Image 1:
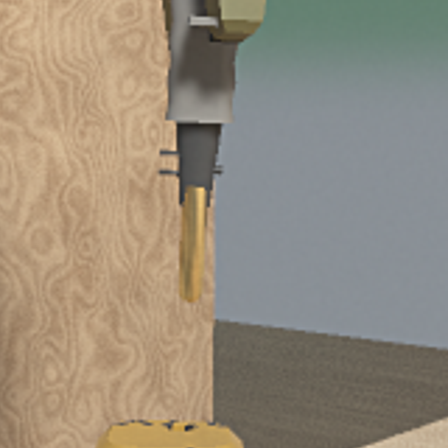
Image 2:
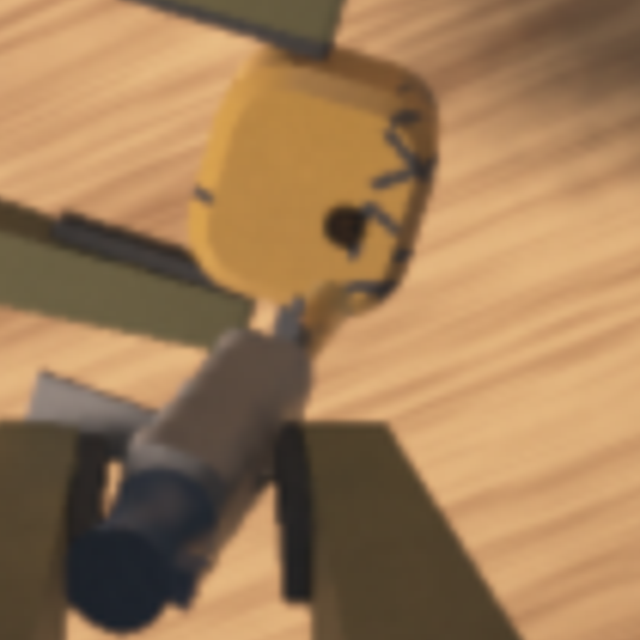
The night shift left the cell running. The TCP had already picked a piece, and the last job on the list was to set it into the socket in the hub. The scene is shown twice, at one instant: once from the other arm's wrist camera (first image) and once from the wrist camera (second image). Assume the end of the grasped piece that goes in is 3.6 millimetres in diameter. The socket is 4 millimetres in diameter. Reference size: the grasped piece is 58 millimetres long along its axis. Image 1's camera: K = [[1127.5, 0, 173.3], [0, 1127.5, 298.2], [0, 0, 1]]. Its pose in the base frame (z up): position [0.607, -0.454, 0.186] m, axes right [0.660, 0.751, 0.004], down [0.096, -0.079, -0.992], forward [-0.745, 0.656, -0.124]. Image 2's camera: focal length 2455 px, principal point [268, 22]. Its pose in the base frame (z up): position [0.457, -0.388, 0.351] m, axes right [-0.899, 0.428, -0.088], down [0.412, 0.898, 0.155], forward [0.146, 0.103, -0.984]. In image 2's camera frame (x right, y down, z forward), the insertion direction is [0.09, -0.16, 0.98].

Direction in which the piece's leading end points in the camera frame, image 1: [-0.05, 0.97, 0.26]
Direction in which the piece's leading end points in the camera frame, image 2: [0.23, -0.16, 0.96]
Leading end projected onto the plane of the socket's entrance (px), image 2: [345, 239]
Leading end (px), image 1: [189, 299]
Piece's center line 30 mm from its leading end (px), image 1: [200, 86]
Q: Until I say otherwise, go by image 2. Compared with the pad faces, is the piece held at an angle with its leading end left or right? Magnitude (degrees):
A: Right, 14.7 degrees
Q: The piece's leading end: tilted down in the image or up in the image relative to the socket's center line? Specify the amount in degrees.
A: Down, 0.3 degrees
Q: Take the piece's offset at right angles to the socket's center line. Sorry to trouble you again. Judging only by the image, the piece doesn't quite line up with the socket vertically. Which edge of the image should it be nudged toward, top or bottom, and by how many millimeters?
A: Top, 1.1 mm
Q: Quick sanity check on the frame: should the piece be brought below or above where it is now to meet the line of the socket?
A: Above
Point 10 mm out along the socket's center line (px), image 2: [339, 257]
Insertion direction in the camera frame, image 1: [-0.01, 0.99, 0.12]
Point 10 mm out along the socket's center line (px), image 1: [181, 359]
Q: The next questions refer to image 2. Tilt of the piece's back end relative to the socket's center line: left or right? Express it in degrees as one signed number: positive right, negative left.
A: -8.0
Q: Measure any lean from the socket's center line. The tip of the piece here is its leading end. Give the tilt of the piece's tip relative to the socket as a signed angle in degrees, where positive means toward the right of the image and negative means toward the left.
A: +8.0°
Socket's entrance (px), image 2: [346, 227]
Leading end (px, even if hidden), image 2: [331, 299]
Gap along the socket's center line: 18.6 mm
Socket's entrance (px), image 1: [180, 427]
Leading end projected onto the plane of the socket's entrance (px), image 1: [187, 427]
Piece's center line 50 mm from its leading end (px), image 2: [157, 526]
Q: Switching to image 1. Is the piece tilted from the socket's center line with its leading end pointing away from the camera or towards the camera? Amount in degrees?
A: Away, 7.7 degrees
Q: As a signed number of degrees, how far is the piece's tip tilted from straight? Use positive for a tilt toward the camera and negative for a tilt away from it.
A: -7.7°
